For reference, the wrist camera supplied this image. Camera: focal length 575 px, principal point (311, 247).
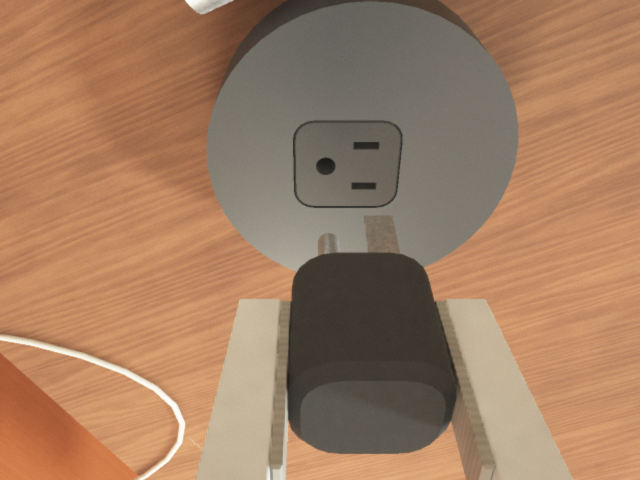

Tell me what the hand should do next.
It's lined up and straight, so slide it straight in.
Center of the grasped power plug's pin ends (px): (353, 240)
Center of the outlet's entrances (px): (346, 166)
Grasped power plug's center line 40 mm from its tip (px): (367, 374)
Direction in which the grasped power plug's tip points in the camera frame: [0.00, -0.60, 0.80]
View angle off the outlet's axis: 29°
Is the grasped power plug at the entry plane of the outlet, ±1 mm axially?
No
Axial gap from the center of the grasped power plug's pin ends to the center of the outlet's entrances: 35.2 mm
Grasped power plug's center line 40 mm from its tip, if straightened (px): (367, 374)
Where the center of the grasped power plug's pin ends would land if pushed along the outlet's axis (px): (346, 166)
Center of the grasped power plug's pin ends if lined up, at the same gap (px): (354, 240)
